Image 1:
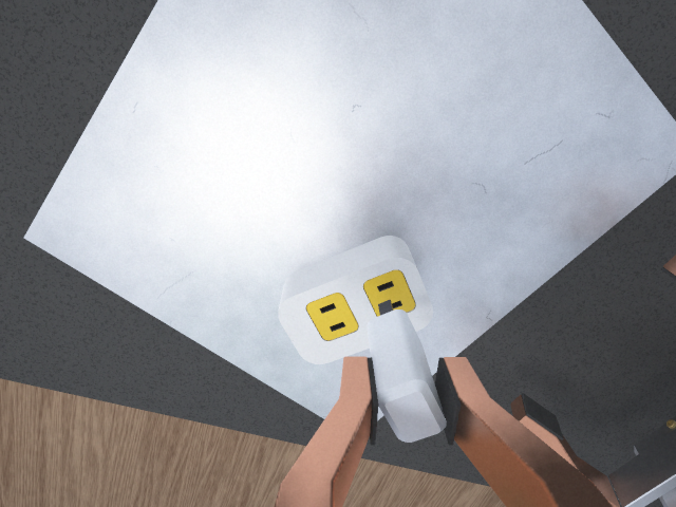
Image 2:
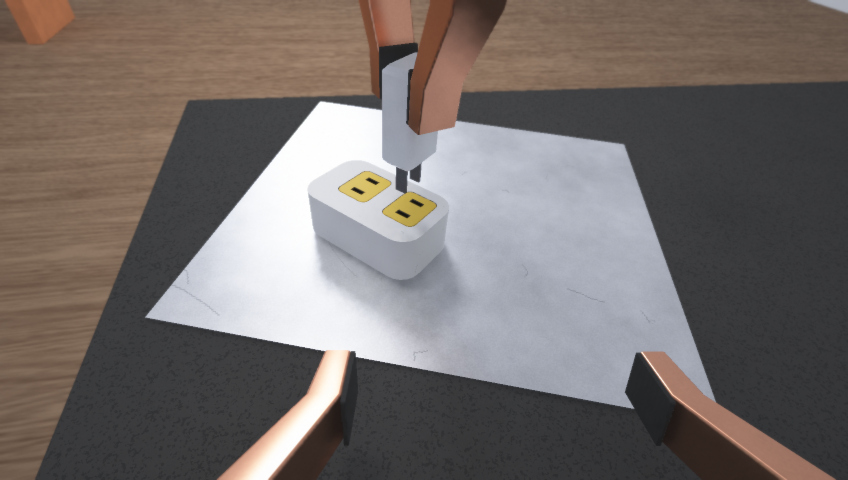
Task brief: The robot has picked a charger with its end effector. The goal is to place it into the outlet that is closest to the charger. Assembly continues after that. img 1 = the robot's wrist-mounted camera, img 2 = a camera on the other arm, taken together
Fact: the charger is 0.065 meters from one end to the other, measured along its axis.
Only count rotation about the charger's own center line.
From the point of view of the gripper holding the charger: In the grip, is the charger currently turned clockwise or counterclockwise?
Counterclockwise
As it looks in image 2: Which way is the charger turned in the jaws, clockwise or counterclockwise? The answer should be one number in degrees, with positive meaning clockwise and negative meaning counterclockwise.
-26.8
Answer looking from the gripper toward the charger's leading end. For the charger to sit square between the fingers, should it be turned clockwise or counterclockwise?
Clockwise
